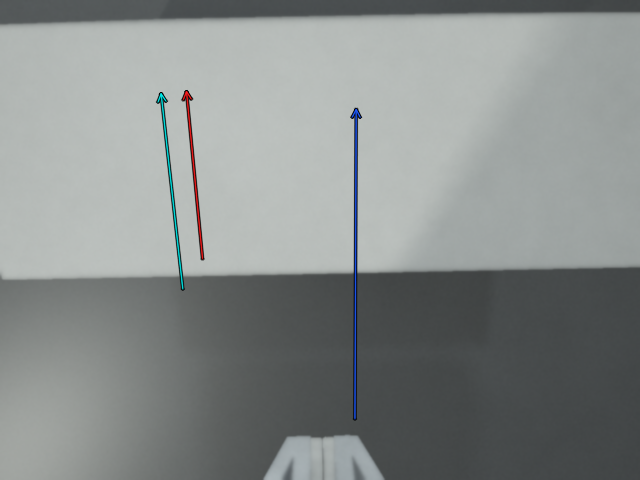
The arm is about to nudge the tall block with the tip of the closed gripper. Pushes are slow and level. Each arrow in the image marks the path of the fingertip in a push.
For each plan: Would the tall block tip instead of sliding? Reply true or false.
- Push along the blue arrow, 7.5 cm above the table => true
